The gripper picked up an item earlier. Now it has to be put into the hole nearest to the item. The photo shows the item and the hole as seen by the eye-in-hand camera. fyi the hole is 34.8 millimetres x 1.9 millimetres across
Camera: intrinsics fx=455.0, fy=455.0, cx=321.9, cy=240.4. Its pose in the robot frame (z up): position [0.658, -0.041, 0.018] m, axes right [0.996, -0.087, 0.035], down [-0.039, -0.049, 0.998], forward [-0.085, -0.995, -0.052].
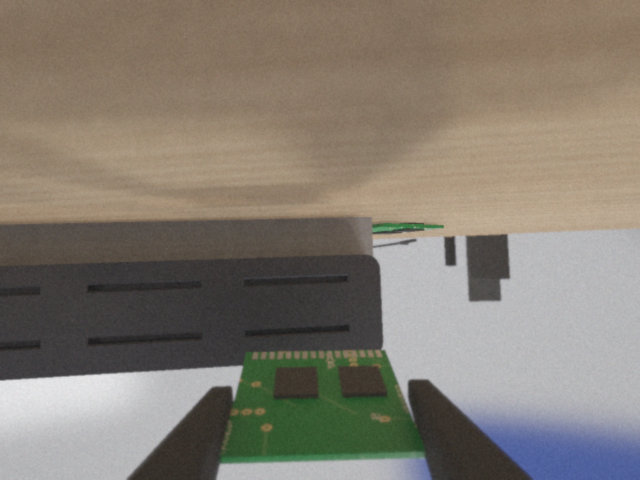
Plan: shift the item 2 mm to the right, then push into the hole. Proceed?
Not yet. That move goes the wrong way. Tilt the item's tail end 4° to the right and 16° toward the top of the picture, pivoting on its leading end. Move the item 2 mm to the left. Then guide it straight in.
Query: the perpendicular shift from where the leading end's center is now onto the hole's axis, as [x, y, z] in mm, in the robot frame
[-1.5, 0.3, -0.2]
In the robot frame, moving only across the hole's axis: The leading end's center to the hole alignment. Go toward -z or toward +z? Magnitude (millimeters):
0 mm
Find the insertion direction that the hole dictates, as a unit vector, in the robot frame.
[-0.21, -0.98, 0.00]
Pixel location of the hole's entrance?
(297, 330)
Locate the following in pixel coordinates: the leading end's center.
(316, 353)
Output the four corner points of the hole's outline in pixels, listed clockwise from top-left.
(245, 330), (348, 325), (349, 330), (245, 336)
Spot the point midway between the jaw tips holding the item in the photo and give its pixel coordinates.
(320, 392)
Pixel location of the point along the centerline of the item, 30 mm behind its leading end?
(321, 428)
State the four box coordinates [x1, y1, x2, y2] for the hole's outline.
[245, 325, 349, 336]
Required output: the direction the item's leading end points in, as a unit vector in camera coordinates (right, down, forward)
[-0.05, -0.22, 0.97]
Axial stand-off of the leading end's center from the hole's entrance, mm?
Hard to tell when looking along the axis: probably 26 to 42 mm. A side view would help.
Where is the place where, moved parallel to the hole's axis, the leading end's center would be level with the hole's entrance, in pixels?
(302, 331)
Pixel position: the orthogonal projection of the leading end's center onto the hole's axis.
(309, 352)
